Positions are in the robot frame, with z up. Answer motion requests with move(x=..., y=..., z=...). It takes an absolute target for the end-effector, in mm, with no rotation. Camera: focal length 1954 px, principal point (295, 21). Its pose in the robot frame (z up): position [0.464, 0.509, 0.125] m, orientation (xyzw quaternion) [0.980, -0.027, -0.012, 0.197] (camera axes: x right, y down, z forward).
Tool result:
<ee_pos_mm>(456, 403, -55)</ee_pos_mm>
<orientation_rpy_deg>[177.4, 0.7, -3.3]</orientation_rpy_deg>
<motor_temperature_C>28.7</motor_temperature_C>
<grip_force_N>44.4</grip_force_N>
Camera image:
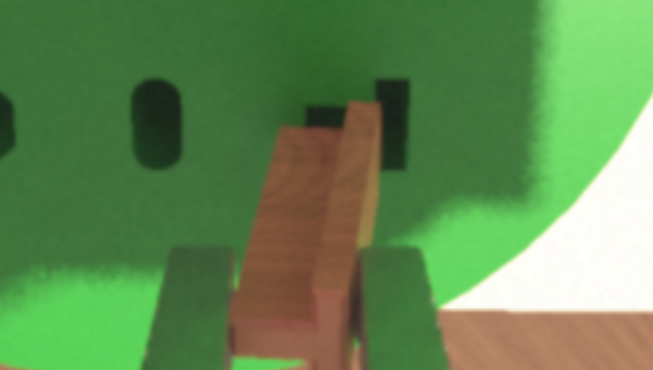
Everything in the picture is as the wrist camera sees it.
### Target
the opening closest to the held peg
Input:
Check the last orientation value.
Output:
[177.4, 0.7, -3.3]

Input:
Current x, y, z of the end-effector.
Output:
(456, 403, -55)

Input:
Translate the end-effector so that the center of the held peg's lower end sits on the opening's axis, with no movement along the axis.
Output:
move(x=459, y=405, z=-55)
